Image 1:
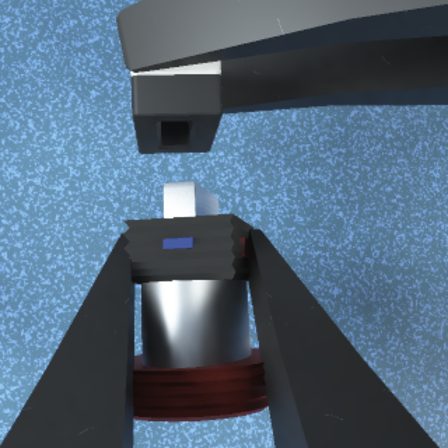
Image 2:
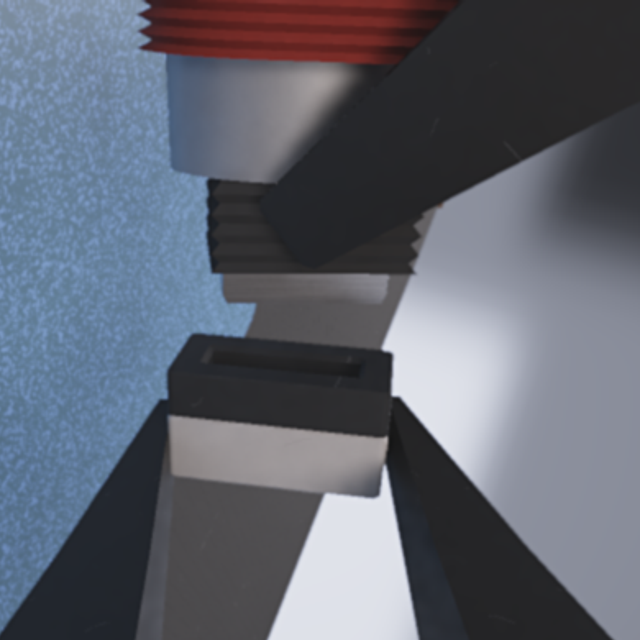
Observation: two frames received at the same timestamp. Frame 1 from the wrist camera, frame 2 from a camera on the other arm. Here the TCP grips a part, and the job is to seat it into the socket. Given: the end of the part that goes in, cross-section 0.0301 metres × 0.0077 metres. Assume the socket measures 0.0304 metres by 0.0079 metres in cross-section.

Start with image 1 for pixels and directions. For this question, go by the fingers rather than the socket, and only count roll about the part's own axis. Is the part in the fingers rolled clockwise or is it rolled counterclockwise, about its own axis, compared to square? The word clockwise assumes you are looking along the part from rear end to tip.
Counterclockwise
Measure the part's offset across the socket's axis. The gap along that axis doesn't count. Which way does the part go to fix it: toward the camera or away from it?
Away from the camera, 3.0 mm.
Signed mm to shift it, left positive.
3.8 mm
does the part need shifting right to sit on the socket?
no
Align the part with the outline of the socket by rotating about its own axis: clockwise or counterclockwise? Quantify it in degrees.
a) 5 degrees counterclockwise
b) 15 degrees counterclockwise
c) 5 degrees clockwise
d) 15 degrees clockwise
d
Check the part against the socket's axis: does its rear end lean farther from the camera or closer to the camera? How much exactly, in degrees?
0 degrees
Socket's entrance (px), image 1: [176, 136]
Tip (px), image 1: [192, 190]
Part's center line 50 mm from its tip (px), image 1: [200, 390]
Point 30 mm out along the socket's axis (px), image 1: [180, 250]
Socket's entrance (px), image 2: [284, 360]
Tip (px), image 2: [301, 296]
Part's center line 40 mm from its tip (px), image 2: [315, 66]
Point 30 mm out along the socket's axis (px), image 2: [291, 210]
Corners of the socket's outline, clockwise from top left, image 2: [214, 345], [361, 359], [359, 375], [205, 361]
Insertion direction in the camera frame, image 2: [-0.03, 0.90, 0.44]
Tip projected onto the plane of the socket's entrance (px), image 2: [297, 369]
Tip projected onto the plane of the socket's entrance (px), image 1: [190, 133]
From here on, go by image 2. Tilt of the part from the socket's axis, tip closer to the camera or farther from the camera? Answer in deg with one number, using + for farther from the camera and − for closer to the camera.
0
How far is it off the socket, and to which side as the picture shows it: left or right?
2.7 mm to the right
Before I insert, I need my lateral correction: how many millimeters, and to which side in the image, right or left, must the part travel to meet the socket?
2.7 mm, left
